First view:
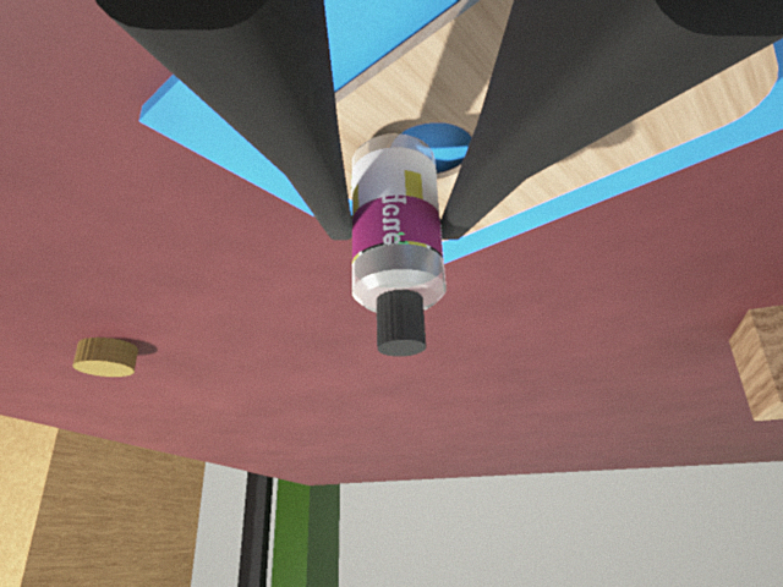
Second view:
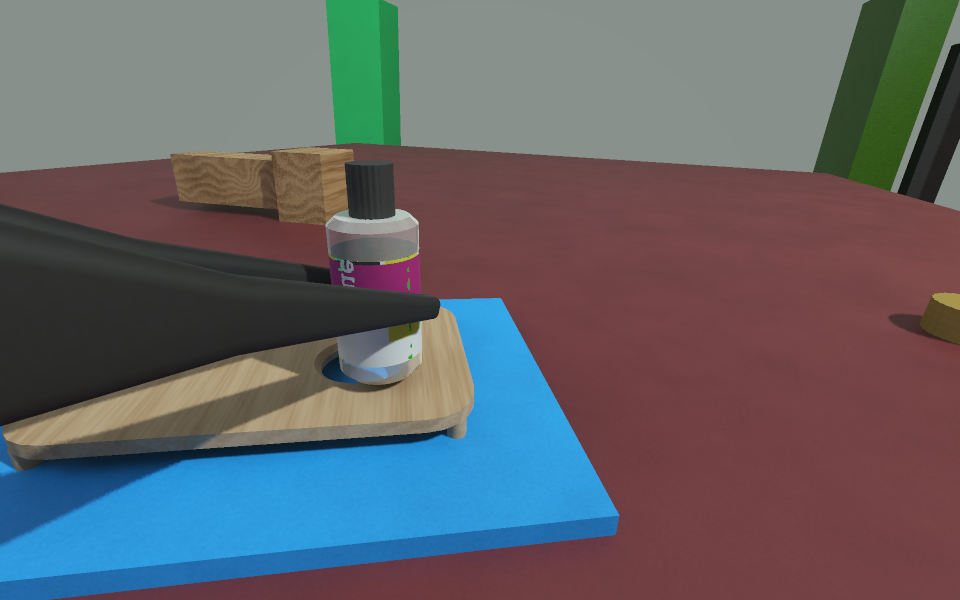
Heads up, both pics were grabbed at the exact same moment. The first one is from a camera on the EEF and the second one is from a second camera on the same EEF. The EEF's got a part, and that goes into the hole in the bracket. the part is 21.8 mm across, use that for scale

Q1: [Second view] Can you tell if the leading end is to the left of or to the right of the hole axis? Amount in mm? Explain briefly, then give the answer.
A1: Leading end at (382, 367), hole at (363, 358)
Gap along the axis ≈ 2.4 mm
Pushed straight in, it lands at (382, 374)
Its miss has a component of 18.4 px to the right
Scale that way ≈ 3.62 px/mm
Offset = 18.4 / 3.62 = 5.1 mm
Answer: 5.1 mm right
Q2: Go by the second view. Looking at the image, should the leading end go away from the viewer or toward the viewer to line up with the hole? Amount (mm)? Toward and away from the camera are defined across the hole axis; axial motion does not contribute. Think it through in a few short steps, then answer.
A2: The second view: leading end at (382, 367), hole at (363, 358)
The first view: leading end at (393, 157), hole at (432, 158)
Let g be the gap along the axis, d the offset away from the second view's camera, and s the offset to the right in the second view
s ≈ 5.1 mm
In the second view it looks -2.8 mm out along the axis: 0.88 g + 0.48 d - 0.01 s = -2.8
In the first view it looks -10.3 mm across the axis (right is positive): 0.62 d - 0.79 s = -10.3
Solving: g = 2.4 mm, d = -10.1 mm
Answer: 10.1 mm away
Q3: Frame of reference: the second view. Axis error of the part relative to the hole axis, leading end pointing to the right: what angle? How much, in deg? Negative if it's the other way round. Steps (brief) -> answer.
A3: Leading end at (382, 367)
50 mm back along its center line: (370, 179)
If it were straight, that would be at (373, 179)
The difference has a component of 3.6 px to the left
At about 4.4 px/mm, that's 3.6 / 4.4 = 0.8 mm
Its rear end leans asin(0.8 / 50) = 1° that way, so its leading end points to the right
Answer: +1
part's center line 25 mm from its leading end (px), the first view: (396, 237)
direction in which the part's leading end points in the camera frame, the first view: [-0.03, -0.90, 0.44]
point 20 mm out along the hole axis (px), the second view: (359, 294)
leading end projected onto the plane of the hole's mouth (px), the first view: (393, 149)
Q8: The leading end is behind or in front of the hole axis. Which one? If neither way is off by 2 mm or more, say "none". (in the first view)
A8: in front
